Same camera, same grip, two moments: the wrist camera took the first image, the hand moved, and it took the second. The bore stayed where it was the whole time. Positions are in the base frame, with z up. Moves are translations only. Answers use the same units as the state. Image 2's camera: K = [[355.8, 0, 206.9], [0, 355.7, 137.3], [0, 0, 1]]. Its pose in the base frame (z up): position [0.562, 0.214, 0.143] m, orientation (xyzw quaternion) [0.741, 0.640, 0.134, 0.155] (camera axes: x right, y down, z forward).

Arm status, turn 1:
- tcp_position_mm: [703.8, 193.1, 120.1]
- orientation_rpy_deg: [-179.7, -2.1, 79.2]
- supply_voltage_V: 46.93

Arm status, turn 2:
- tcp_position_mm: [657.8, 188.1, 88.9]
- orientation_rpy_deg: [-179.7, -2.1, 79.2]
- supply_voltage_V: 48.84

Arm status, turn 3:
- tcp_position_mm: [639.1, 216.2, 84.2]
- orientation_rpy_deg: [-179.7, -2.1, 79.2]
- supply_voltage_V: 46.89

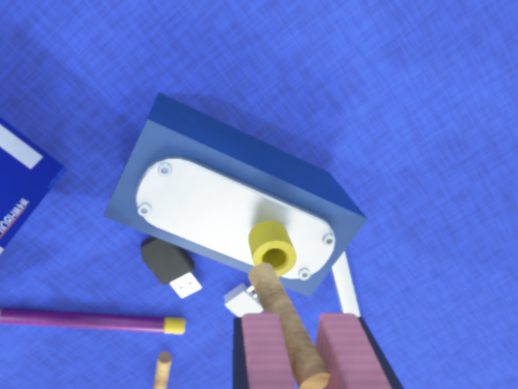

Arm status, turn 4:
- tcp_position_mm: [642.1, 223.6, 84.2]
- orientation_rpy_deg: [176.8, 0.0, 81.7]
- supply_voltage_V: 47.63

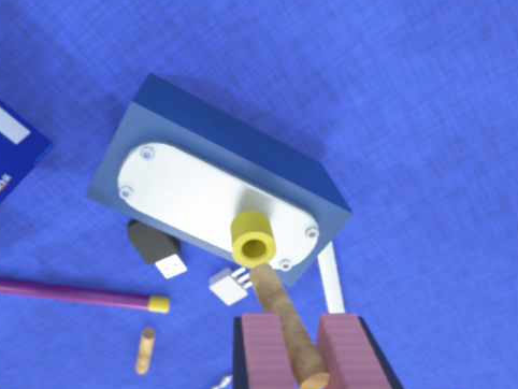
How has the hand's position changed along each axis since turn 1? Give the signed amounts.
[-61.7, 30.5, -35.9]
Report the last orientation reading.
[176.8, 0.0, 81.7]
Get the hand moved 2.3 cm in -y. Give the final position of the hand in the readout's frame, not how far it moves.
[642.1, 200.6, 84.2]
